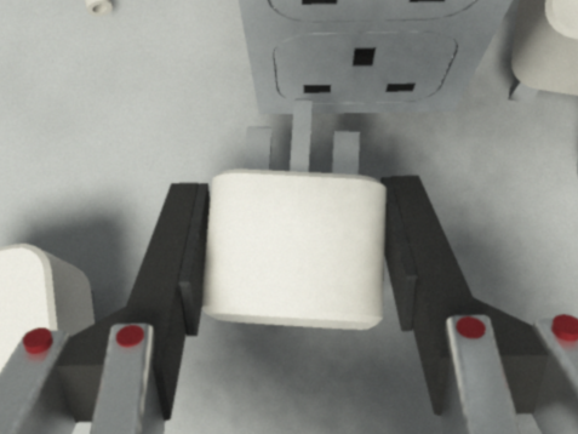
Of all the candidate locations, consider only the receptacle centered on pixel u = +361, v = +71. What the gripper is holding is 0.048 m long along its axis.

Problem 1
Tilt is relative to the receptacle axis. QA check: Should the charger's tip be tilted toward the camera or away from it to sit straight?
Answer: The tip should be tilted 1.8° away from the camera.

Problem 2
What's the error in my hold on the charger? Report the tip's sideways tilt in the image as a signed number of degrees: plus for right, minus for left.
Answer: 3.4°

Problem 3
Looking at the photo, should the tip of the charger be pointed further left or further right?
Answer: It should be pointed further left.

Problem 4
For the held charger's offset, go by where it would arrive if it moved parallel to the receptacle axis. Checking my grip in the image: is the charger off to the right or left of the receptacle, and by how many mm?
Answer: Left, 14 mm

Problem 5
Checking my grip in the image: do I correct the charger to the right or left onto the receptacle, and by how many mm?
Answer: Right, 14 mm

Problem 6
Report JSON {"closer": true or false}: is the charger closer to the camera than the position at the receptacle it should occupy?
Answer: {"closer": true}

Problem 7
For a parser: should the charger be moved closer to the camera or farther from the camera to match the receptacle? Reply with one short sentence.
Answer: It should be moved farther from the camera.
